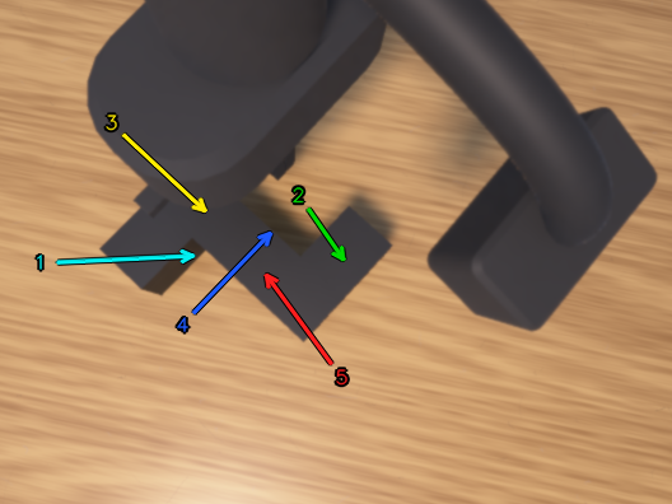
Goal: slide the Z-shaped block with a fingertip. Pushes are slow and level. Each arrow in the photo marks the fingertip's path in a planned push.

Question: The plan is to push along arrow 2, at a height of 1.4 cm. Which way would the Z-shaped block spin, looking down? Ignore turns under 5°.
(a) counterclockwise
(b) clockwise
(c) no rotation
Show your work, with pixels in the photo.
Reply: The push goes from (309, 209) to (343, 259).
In the photo, it goes mostly down.
The center of mass is at (250, 253).
The push's line passes right of the center of mass.
Pushing down, right of the center of mass, turns it clockwise.
Answer: b
